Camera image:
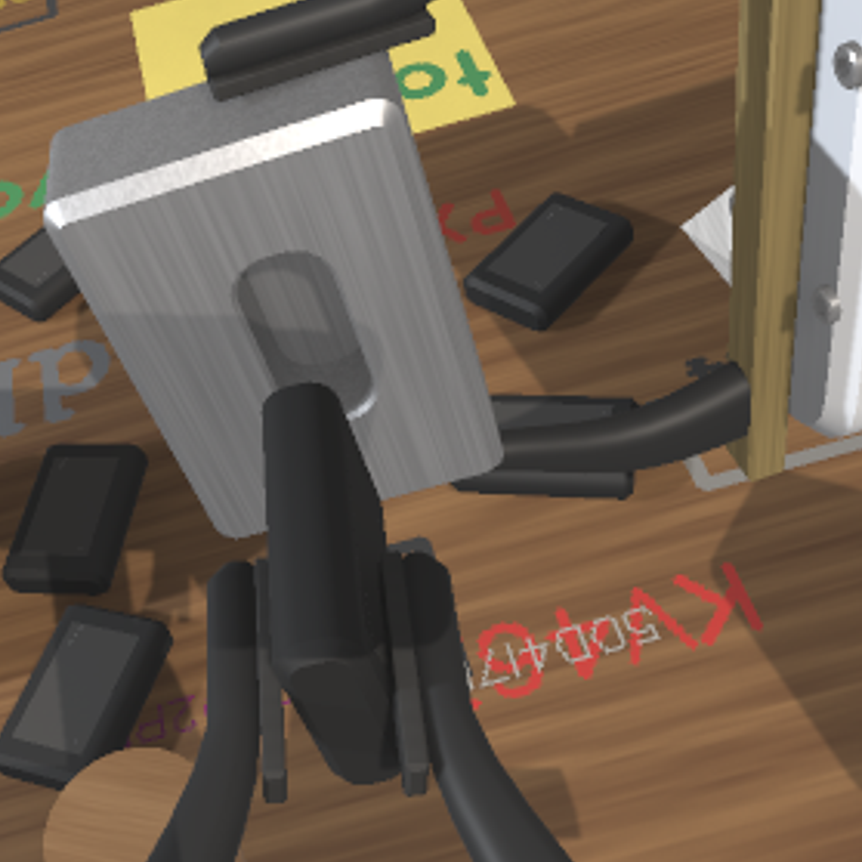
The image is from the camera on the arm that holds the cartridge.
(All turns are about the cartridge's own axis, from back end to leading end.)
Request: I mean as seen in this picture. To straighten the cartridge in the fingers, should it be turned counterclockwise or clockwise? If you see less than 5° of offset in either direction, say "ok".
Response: Clockwise
